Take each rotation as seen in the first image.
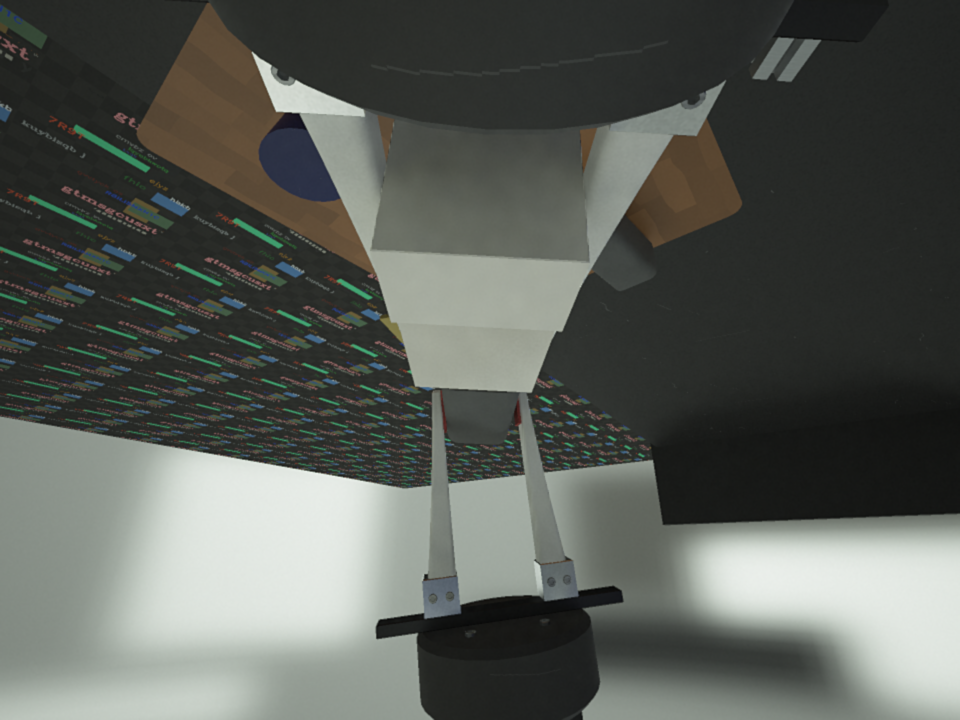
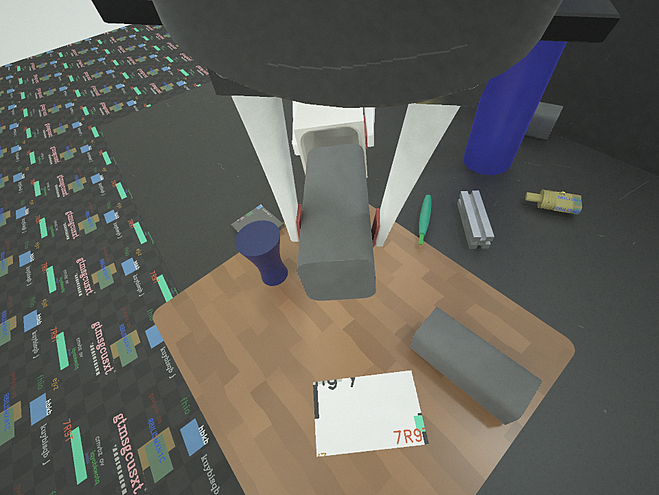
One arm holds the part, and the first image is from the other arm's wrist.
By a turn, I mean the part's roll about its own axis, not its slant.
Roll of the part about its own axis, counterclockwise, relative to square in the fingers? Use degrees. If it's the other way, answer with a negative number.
-9
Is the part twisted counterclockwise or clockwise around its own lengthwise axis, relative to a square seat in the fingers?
Clockwise
